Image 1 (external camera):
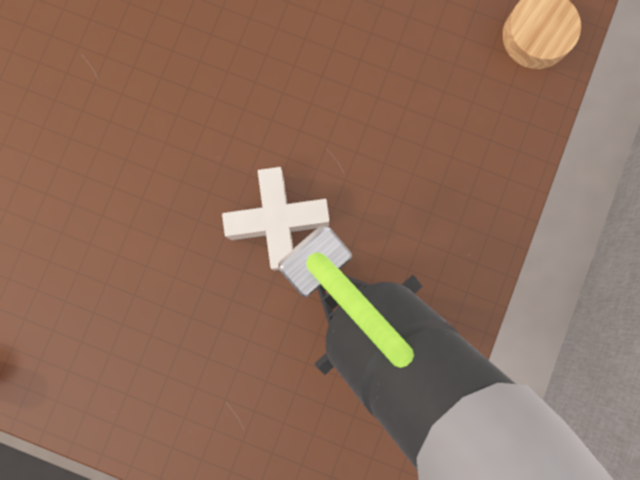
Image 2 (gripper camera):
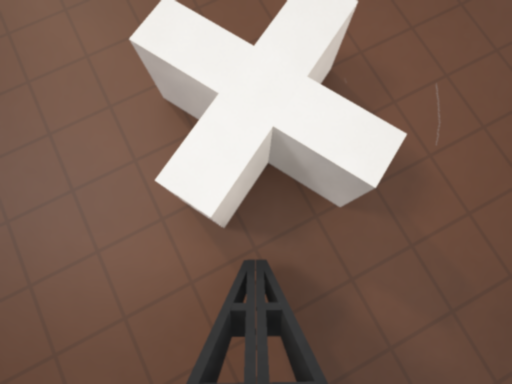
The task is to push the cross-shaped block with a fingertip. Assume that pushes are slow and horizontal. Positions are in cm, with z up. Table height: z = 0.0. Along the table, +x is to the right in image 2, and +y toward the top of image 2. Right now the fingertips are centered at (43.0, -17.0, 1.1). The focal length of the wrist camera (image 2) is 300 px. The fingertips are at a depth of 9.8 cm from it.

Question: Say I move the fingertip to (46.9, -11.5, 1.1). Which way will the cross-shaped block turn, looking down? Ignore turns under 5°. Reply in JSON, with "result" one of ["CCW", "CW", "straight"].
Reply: {"result": "CCW"}
